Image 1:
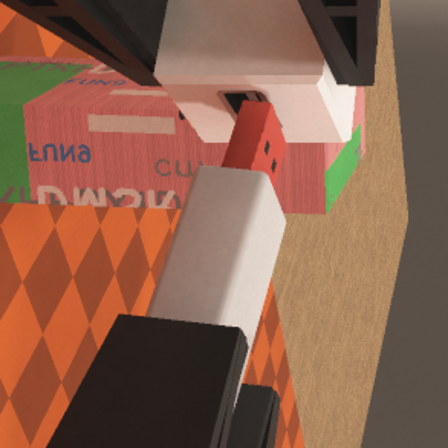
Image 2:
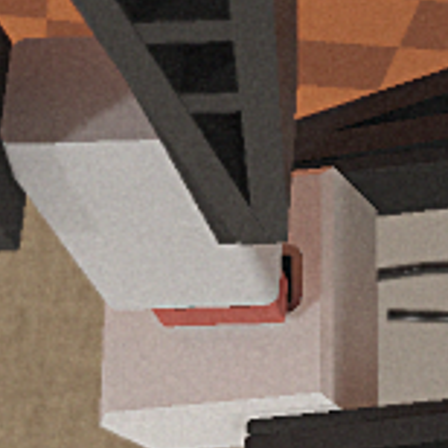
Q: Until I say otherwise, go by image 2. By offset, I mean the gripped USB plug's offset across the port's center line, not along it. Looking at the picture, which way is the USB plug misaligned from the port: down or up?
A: Down
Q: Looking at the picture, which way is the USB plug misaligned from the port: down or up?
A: Down
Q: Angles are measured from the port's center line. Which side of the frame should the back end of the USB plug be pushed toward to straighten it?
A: Left
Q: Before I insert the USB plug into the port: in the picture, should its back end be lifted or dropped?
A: Dropped
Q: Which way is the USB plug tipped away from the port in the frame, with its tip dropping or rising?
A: dropping
